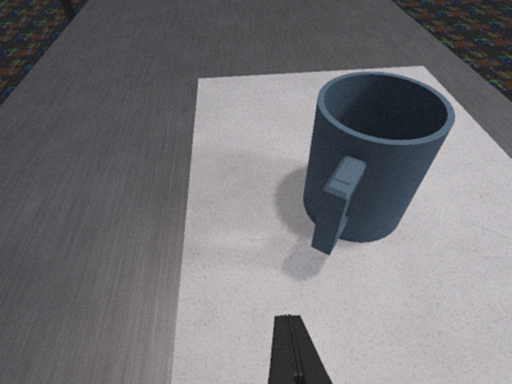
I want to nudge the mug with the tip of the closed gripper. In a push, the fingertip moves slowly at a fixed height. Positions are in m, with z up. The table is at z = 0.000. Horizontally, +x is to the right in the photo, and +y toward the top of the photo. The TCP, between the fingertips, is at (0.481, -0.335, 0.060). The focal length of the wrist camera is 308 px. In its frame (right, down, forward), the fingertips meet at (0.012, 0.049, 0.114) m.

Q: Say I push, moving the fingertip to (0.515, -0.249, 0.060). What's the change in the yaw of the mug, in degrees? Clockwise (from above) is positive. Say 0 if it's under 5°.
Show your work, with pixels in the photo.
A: The push goes from (287, 323) to (338, 164).
In the photo, it goes mostly up.
The center of mass is at (359, 172). Projected to the push's height, it's at (368, 143).
The push's line passes left of the center of mass.
Pushing up, left of the center of mass, turns it clockwise.
Answer: 7

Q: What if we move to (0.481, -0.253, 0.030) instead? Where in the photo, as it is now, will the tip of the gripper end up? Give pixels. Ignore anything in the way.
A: (275, 205)

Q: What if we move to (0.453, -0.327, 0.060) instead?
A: (213, 304)

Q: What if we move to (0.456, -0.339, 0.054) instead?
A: (218, 340)

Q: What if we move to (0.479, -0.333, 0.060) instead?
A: (279, 320)

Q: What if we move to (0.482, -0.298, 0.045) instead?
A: (281, 255)

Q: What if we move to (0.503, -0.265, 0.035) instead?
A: (314, 215)
